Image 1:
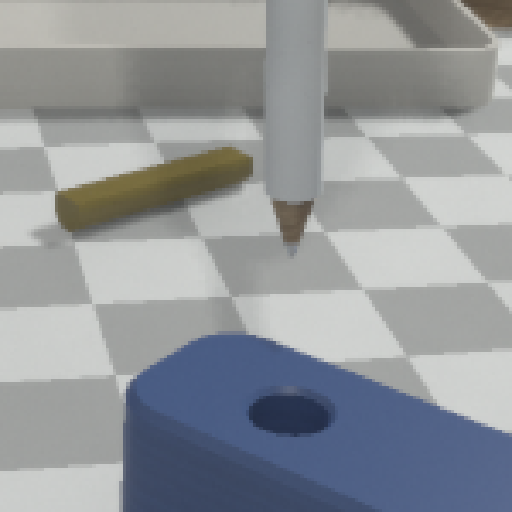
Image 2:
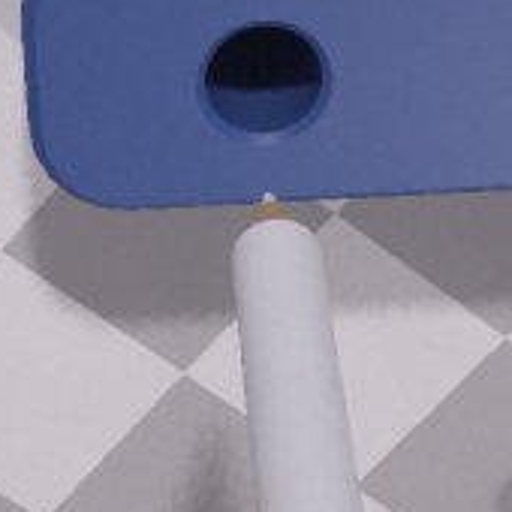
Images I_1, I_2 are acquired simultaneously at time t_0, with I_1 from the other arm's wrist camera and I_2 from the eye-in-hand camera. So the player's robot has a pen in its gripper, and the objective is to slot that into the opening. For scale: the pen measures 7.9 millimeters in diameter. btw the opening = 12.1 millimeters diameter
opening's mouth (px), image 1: [289, 410]
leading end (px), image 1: [291, 256]
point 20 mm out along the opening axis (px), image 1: [300, 288]
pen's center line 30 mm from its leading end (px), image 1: [295, 52]
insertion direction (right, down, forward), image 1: [-0.04, 0.89, 0.45]
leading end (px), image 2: [268, 196]
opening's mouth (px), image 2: [264, 84]
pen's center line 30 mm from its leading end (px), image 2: [294, 391]
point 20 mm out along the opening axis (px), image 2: [283, 172]
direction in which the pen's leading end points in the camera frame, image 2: [-0.02, -0.55, 0.84]
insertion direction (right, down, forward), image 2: [-0.04, -0.49, 0.87]
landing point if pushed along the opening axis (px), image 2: [246, 87]
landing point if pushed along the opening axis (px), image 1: [278, 406]

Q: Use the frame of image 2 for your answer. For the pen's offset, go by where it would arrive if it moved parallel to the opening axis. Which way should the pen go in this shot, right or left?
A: It should go right.

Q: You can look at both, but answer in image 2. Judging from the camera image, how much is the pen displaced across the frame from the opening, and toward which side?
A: 1.8 mm toward the left

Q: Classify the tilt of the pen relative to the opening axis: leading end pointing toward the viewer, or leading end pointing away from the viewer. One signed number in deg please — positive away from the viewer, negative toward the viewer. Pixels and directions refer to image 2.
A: -3.5

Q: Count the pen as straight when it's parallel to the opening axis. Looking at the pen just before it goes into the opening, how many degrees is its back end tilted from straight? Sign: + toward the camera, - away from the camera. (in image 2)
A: -3.5°

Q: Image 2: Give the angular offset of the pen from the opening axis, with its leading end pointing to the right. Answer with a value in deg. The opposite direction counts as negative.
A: +1.9

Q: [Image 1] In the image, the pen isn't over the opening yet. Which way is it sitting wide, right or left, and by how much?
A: Left, 1.7 mm

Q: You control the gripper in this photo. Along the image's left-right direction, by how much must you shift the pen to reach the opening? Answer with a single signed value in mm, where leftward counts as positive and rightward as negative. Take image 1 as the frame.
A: -1.7 mm
